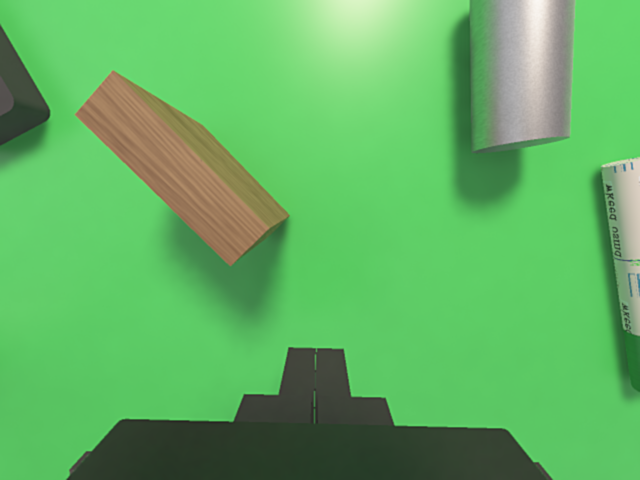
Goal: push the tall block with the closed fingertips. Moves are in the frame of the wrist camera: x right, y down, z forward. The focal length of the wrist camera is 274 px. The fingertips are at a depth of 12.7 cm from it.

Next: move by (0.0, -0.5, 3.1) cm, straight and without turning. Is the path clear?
Yes.

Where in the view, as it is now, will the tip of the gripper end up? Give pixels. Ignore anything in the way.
(316, 336)

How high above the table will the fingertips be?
1.3 cm

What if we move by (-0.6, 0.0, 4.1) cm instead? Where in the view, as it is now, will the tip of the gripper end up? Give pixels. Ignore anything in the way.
(306, 338)

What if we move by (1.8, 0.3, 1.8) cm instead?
(350, 360)

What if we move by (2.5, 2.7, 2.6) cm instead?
(360, 396)

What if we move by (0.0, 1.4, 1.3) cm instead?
(315, 386)
